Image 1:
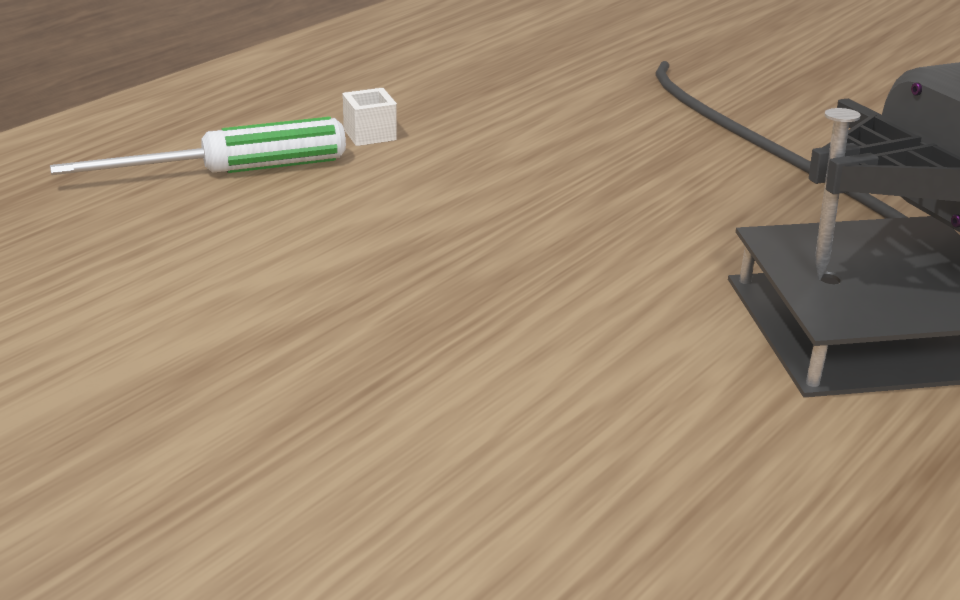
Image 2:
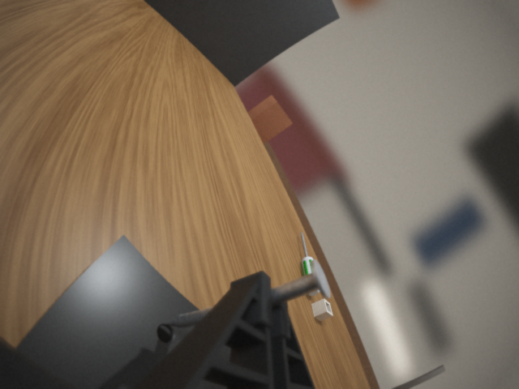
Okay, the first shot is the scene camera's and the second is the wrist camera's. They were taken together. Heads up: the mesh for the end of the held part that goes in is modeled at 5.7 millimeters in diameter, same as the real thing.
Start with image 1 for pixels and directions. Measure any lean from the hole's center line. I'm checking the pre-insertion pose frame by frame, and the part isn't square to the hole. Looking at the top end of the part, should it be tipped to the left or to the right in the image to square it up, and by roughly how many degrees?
To the right, about 3.4°

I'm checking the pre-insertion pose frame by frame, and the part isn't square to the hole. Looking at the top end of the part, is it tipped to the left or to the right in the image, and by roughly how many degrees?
To the left, about 3.4°

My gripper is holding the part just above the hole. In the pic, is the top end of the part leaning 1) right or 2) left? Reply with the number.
2

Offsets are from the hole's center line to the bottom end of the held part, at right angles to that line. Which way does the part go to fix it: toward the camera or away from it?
Away from the camera, 3.1 mm.

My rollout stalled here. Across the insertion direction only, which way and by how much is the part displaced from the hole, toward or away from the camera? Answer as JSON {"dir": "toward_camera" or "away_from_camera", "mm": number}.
{"dir": "toward_camera", "mm": 3.1}

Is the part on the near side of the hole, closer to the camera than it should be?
Yes

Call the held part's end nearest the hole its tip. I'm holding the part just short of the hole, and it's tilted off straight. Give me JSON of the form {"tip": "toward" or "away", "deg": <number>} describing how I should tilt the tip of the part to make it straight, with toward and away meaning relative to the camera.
{"tip": "away", "deg": 4.3}

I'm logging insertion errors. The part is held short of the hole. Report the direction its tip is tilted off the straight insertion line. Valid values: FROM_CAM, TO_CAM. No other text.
TO_CAM

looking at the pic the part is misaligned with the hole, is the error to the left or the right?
to the left

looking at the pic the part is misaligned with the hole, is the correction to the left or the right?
to the right

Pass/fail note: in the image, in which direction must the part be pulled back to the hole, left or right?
Right
